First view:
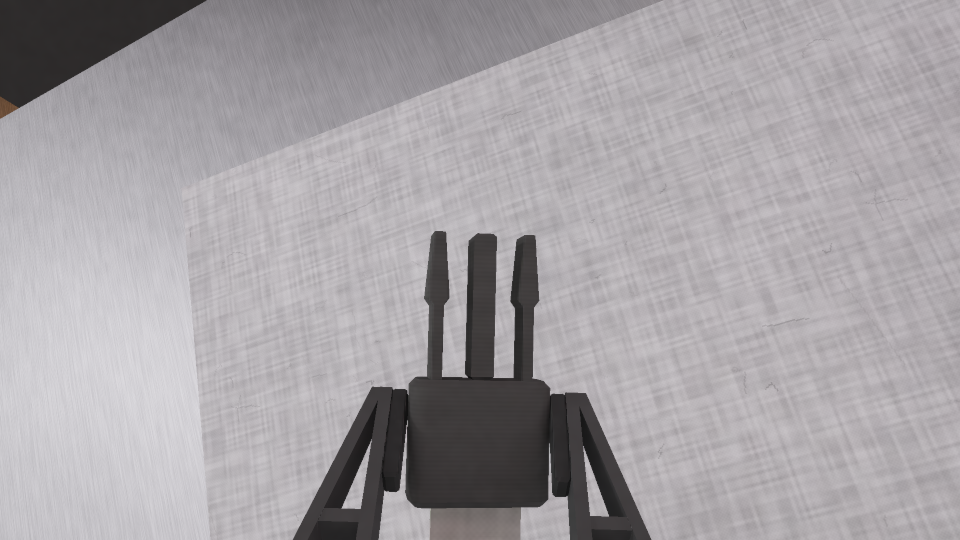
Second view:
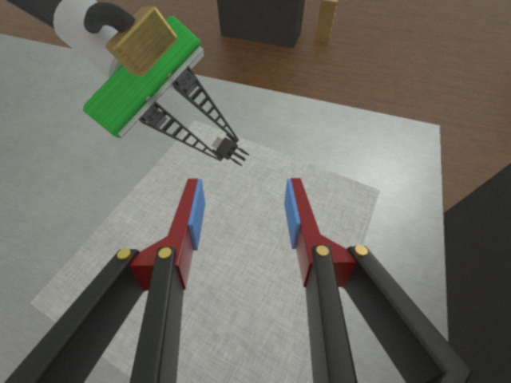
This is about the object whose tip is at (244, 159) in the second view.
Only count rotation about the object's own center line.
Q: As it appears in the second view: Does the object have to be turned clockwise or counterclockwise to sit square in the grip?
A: Clockwise

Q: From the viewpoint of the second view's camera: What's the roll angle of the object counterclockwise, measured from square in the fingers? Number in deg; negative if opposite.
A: 8.6

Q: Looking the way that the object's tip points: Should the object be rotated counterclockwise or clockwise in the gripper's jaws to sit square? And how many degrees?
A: 8.6° counterclockwise

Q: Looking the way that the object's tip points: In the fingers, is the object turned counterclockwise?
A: No
